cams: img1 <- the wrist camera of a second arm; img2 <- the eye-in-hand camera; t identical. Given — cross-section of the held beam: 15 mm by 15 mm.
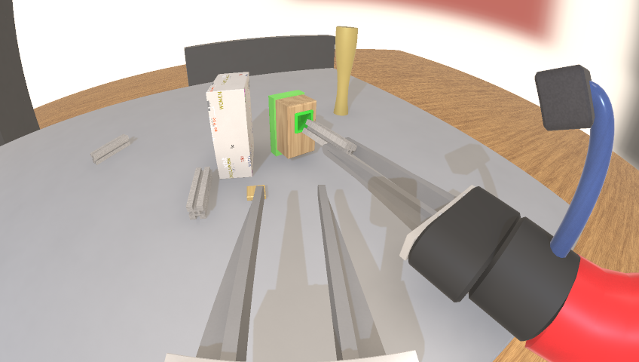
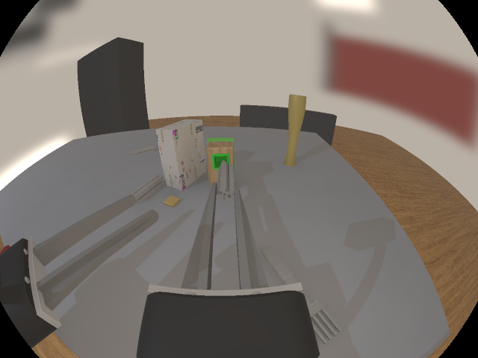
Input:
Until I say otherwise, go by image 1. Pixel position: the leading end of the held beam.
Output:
(309, 127)
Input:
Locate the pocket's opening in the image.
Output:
(304, 121)
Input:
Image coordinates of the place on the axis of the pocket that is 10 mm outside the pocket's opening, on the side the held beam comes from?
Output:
(309, 125)
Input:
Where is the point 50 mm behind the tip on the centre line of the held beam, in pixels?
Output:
(340, 146)
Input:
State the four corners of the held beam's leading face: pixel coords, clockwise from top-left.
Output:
(307, 119), (317, 122), (312, 134), (301, 132)
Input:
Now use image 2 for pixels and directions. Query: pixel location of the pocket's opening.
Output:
(220, 161)
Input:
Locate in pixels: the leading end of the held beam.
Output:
(225, 167)
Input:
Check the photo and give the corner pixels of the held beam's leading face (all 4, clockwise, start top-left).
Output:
(222, 160), (233, 164), (228, 173), (218, 169)
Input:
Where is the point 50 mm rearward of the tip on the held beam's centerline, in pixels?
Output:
(225, 188)
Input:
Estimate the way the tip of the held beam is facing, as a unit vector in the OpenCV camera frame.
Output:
[-0.06, -0.51, 0.86]
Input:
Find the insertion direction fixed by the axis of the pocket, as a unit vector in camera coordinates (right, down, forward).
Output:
[-0.06, -0.51, 0.86]
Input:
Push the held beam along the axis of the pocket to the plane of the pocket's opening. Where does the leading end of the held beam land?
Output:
(225, 166)
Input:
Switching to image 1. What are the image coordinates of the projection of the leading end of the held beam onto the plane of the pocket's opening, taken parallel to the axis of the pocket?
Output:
(309, 126)
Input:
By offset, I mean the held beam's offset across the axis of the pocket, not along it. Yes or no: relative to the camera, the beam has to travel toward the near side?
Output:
Yes
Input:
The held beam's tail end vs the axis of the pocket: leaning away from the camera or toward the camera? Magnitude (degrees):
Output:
0 deg
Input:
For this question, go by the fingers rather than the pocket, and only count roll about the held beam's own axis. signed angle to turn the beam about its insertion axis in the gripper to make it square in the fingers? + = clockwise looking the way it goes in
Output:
-26°
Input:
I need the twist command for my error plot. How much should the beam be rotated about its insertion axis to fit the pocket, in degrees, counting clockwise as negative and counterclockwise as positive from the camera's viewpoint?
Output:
26°
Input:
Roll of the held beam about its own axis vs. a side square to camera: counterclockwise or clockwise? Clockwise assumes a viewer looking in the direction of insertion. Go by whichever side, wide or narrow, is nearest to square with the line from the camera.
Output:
counterclockwise
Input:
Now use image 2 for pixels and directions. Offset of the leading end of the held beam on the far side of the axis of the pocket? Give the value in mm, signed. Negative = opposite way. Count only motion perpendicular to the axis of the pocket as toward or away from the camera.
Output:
6
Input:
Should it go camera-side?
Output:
Yes.
